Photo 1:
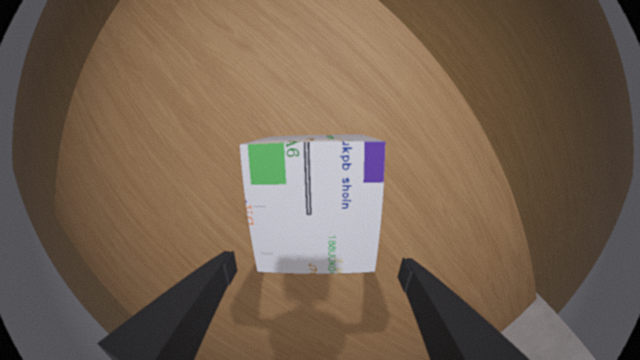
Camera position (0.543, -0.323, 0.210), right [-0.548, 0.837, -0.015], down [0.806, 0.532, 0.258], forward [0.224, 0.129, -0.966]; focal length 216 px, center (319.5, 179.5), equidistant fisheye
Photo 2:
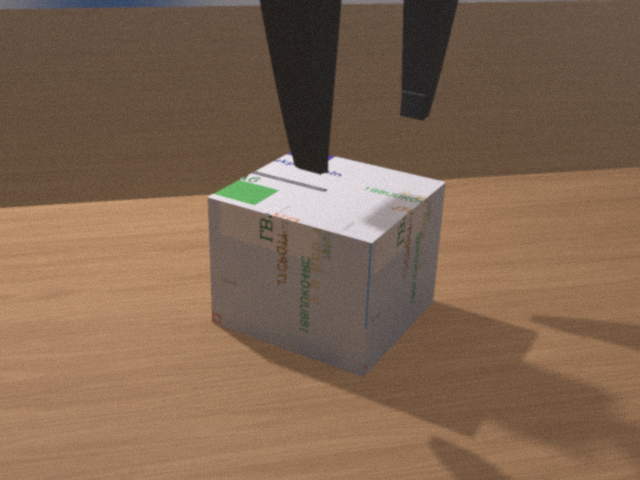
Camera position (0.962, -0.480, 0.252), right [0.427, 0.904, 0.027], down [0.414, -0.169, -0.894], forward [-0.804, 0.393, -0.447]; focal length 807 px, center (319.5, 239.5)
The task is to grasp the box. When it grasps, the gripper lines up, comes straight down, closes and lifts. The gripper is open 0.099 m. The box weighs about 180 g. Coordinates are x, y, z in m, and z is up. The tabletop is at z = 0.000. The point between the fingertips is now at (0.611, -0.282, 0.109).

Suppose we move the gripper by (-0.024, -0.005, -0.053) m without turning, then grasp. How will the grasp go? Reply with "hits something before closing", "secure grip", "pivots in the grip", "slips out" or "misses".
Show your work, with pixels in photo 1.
Open fingertips: (267, 197) and (393, 202)
Their height above the table: 0.056 m
Way in: a finger hits the box at (257, 218).
Answer: hits something before closing

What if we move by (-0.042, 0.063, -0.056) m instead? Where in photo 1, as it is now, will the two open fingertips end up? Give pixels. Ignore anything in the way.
(352, 222) and (455, 221)

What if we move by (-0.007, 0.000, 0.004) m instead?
(238, 257) and (409, 262)

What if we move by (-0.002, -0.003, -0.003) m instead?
(234, 253) and (397, 260)

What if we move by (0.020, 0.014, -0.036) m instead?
(257, 259) and (382, 263)
